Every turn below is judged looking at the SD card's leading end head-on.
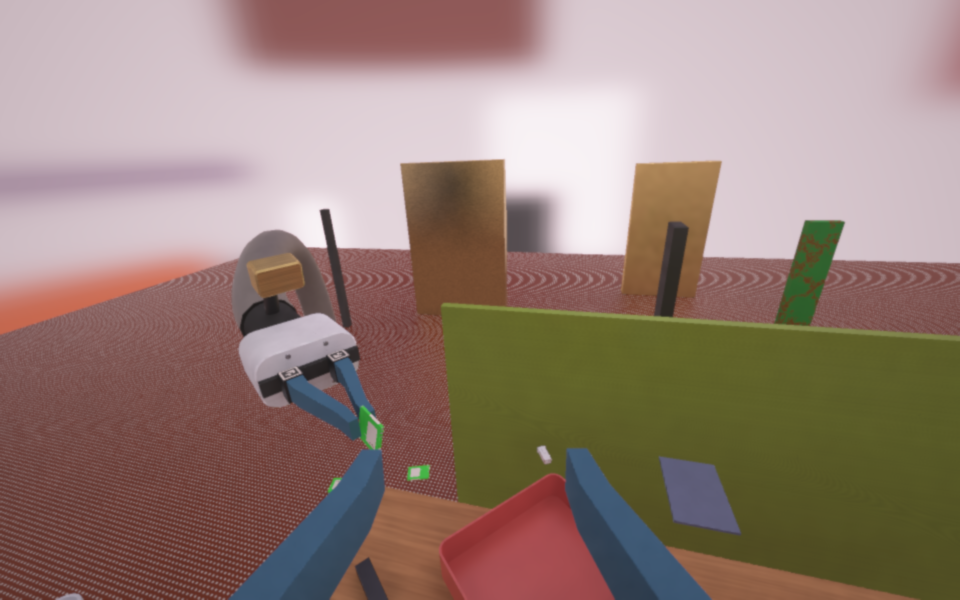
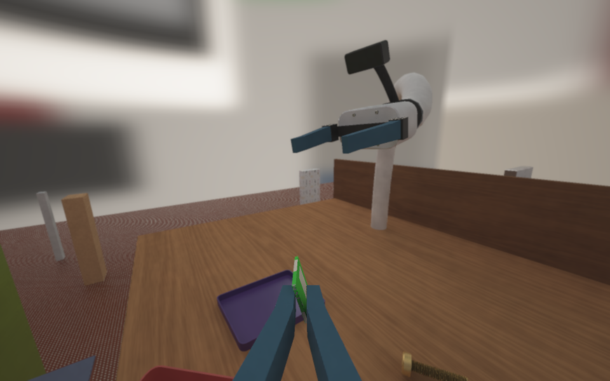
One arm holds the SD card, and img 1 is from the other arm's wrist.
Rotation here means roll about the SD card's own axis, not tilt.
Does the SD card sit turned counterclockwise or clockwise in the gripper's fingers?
clockwise
